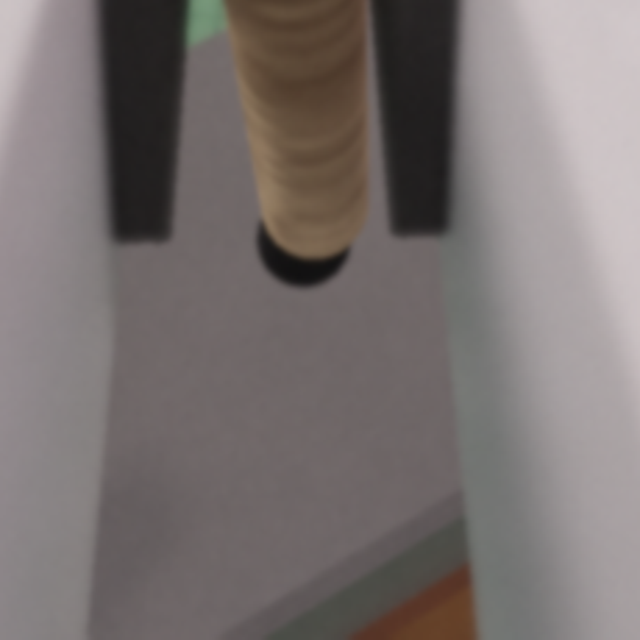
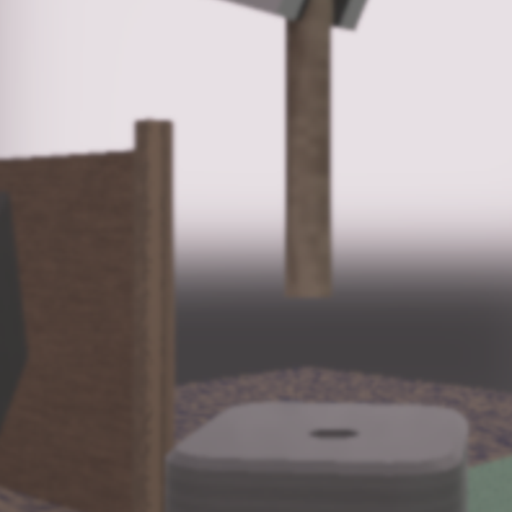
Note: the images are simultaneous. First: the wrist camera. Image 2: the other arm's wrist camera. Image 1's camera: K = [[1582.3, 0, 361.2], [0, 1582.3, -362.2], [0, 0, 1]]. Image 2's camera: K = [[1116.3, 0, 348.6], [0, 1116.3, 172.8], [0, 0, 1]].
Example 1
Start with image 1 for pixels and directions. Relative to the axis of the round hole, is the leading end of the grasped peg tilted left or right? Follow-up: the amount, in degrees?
1 degree right

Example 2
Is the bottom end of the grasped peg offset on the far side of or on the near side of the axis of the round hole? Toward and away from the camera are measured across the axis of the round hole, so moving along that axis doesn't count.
near side

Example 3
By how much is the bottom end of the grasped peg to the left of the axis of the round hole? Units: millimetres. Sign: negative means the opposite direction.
-1

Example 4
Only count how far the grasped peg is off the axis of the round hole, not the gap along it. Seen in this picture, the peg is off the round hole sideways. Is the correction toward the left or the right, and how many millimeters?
Toward the left, 1 mm

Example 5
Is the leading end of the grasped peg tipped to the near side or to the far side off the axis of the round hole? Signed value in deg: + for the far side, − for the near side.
1
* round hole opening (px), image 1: (304, 238)
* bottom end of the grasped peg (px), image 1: (315, 202)
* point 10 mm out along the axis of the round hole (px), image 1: (302, 192)
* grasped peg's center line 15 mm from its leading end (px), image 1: (306, 116)
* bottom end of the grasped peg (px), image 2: (308, 296)
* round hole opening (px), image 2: (333, 433)
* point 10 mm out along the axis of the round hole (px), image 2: (333, 361)
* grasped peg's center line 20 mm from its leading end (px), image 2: (308, 154)
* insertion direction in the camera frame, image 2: [0.00, 1.00, -0.04]
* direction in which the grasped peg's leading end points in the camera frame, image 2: [0.00, 1.00, -0.07]
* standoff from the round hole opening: 19 mm
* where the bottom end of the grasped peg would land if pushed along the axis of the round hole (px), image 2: (309, 431)
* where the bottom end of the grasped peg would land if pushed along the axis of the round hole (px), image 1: (316, 289)
